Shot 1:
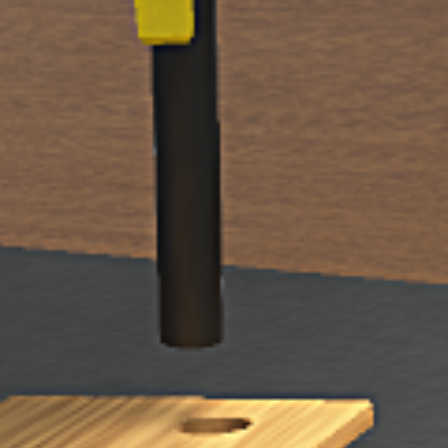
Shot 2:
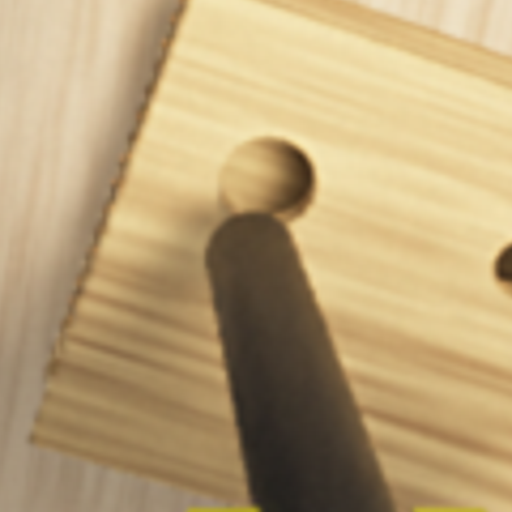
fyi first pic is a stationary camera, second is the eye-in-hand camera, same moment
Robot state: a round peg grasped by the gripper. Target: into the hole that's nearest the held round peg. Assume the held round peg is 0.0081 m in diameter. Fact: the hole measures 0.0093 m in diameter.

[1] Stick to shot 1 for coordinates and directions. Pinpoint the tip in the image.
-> (192, 338)
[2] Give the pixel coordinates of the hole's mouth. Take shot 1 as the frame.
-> (215, 424)
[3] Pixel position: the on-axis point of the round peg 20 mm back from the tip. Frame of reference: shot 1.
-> (187, 182)
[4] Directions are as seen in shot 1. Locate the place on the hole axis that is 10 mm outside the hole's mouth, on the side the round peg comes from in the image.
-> (208, 346)
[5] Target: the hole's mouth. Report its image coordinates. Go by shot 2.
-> (268, 183)
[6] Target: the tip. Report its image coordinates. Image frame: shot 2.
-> (251, 255)
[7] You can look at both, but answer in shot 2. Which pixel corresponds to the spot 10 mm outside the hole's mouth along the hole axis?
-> (272, 229)
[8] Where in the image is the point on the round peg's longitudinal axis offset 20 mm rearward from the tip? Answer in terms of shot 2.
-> (282, 366)
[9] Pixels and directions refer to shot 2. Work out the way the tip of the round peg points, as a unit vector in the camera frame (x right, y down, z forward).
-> [-0.10, -0.17, 0.98]
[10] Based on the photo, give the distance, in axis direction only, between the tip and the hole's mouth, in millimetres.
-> 11
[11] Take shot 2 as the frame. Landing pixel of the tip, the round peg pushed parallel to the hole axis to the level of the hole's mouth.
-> (248, 204)
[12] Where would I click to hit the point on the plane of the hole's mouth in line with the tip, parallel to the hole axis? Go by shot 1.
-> (199, 422)
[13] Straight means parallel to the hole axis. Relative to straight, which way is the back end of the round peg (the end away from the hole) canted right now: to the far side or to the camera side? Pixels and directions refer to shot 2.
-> Camera side
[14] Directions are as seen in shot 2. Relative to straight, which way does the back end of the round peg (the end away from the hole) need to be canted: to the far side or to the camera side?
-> Far side
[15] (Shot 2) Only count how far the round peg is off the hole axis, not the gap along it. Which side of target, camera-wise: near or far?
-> Far.
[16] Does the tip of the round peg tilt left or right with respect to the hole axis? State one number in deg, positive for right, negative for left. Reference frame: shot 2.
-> -5
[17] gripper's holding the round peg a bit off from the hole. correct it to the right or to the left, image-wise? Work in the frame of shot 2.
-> to the right
